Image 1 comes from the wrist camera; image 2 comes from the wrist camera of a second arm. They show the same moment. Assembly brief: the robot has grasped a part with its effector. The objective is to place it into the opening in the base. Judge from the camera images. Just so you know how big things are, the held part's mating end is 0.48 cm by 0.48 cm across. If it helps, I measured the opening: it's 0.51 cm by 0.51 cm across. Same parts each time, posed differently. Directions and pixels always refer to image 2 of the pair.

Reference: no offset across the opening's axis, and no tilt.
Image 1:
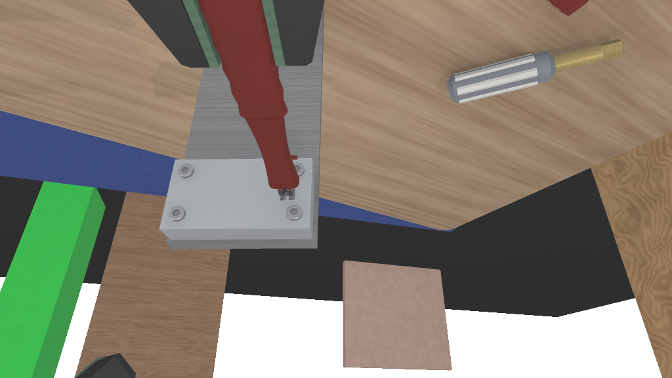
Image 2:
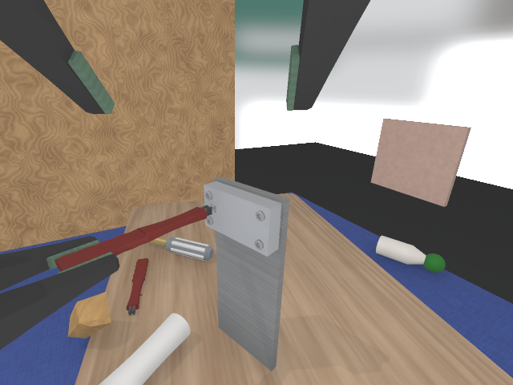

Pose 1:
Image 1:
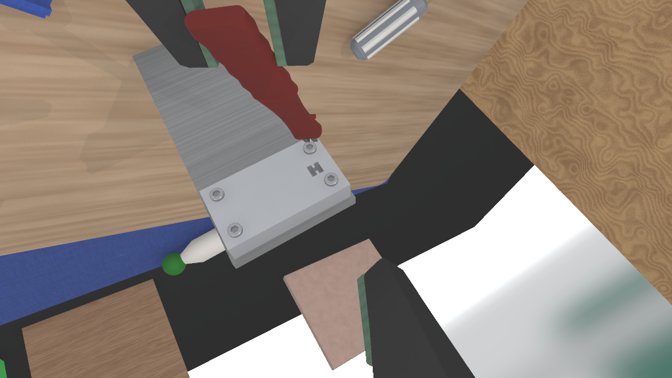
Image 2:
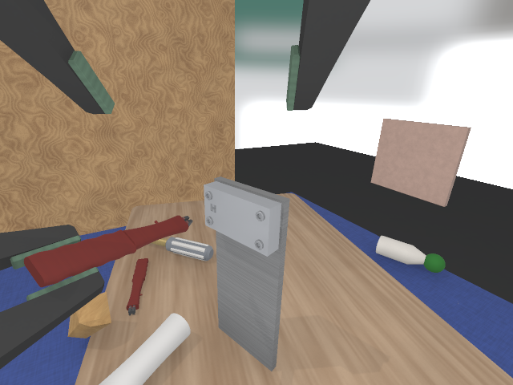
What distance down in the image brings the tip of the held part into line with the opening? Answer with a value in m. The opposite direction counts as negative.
-0.0019
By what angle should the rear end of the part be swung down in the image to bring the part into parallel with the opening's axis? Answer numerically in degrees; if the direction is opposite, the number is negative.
2
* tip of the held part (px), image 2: (188,221)
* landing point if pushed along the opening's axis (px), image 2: (211,212)
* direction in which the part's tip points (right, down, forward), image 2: [0.38, -0.10, 0.92]

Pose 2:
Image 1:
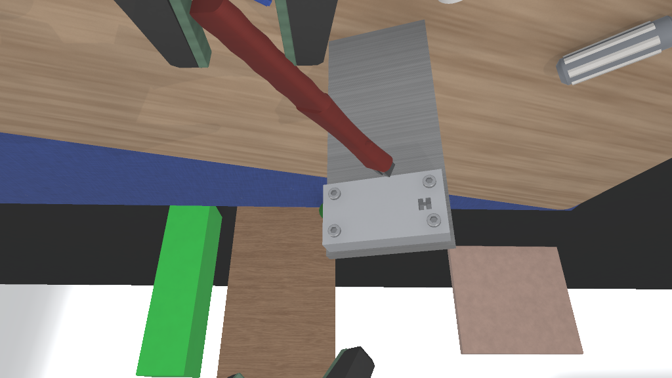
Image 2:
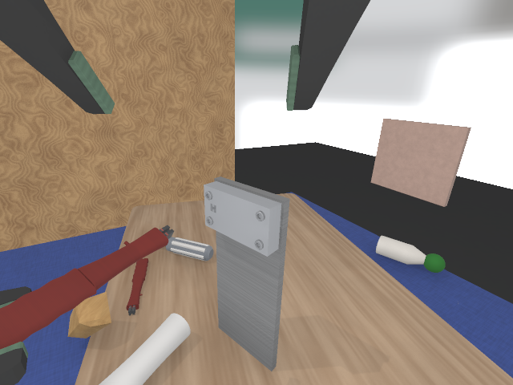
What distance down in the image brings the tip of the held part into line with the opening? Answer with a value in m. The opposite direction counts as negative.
-0.0029
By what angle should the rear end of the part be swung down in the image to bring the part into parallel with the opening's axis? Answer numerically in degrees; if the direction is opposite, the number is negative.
-7
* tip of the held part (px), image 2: (169,231)
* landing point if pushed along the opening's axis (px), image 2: (223,209)
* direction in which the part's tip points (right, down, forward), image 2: [0.42, -0.28, 0.86]

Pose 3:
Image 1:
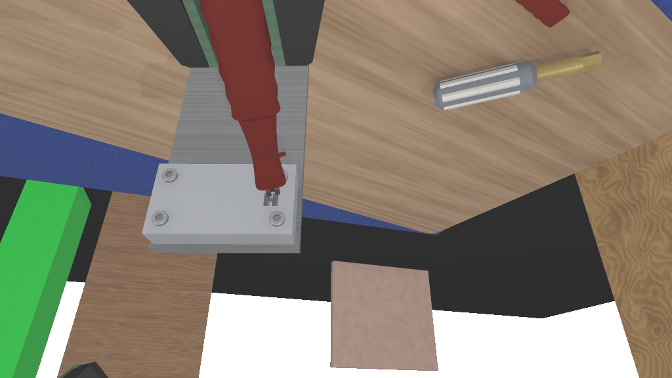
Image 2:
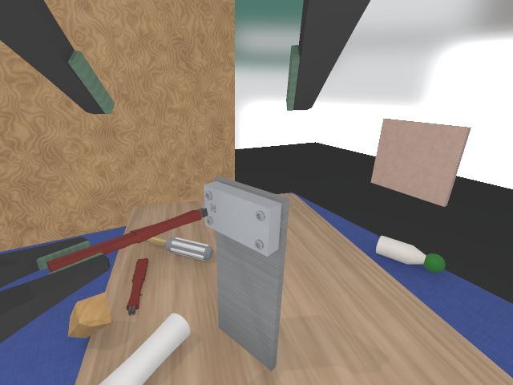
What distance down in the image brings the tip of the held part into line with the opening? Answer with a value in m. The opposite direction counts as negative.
-0.0003
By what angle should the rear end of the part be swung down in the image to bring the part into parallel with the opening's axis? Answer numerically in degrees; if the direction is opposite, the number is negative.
1
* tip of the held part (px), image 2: (205,211)
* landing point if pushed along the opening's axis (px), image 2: (211,209)
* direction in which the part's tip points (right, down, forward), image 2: [0.68, -0.24, 0.69]

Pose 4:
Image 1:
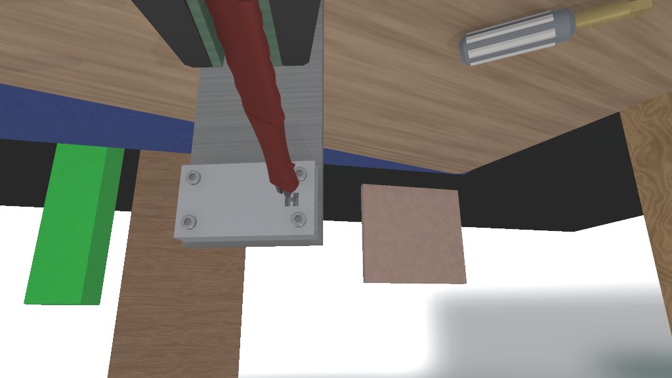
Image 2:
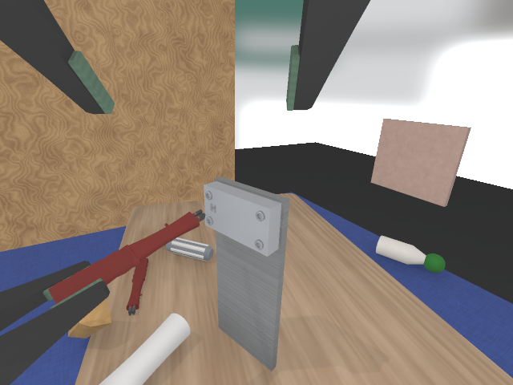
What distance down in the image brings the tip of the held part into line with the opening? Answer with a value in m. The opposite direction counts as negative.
-0.0010
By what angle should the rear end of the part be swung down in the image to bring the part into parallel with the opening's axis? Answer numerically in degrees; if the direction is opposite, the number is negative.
-8
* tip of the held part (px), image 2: (202,214)
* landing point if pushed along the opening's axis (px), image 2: (213,209)
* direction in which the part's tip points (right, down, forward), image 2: [0.68, -0.41, 0.61]
